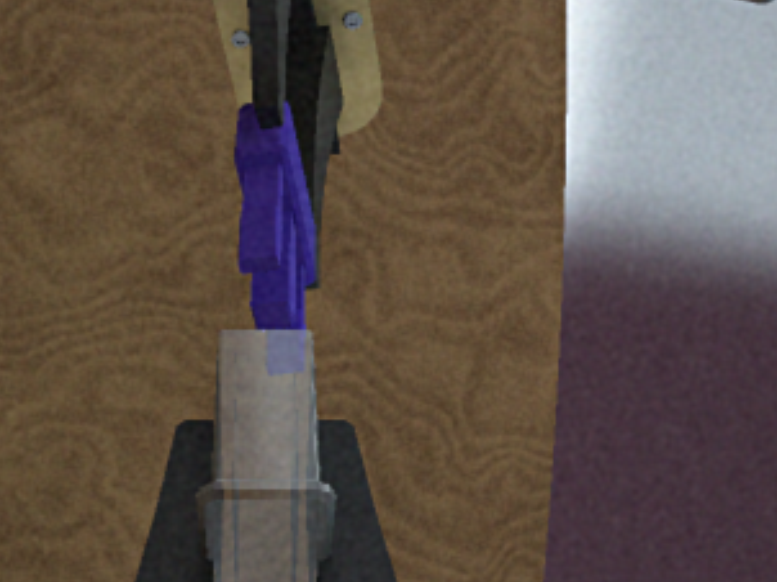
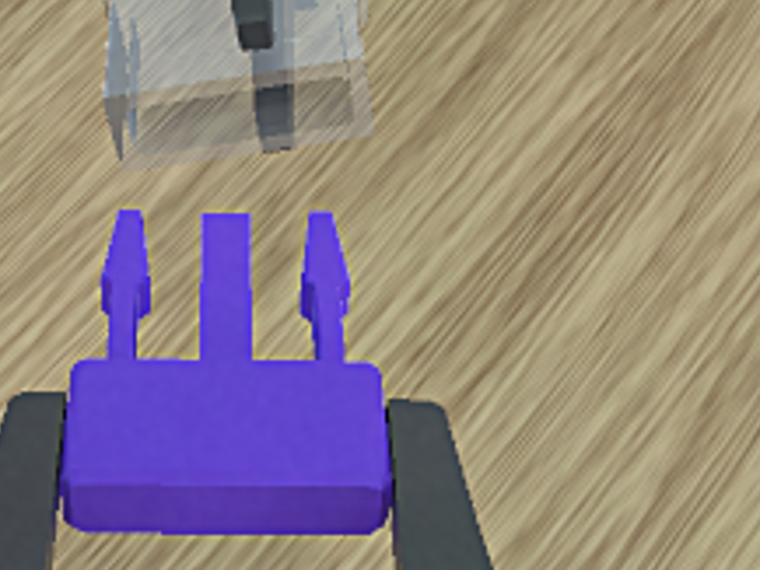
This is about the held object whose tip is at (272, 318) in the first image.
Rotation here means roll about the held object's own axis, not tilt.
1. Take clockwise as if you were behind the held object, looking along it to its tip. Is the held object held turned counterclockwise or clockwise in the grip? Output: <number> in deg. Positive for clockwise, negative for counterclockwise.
0
